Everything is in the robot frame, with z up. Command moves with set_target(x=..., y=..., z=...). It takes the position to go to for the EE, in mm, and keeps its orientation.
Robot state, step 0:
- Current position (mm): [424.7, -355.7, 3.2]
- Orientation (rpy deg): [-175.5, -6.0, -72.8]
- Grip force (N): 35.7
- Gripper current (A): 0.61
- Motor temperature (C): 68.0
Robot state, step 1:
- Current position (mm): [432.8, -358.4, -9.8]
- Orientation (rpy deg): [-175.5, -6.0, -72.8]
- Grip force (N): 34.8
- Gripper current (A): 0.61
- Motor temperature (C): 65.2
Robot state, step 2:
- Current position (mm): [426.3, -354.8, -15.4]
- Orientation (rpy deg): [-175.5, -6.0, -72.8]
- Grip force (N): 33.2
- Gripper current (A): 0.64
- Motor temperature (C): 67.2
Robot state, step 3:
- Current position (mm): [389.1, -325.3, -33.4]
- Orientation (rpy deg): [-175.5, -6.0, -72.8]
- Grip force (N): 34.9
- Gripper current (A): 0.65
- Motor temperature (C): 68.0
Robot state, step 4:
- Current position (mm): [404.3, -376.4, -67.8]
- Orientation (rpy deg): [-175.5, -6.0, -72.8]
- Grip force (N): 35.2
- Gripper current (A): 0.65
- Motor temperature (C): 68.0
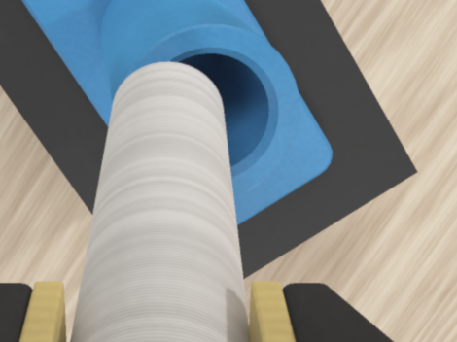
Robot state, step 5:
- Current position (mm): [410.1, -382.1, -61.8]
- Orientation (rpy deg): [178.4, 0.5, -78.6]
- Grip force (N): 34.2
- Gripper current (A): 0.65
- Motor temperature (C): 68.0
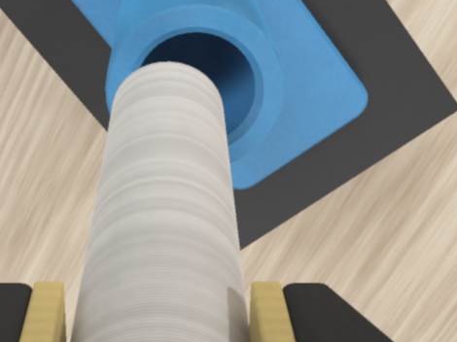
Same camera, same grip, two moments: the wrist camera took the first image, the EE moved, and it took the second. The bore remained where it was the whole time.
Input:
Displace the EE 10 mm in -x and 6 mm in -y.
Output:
set_target(x=400.1, y=-388.1, z=-61.8)
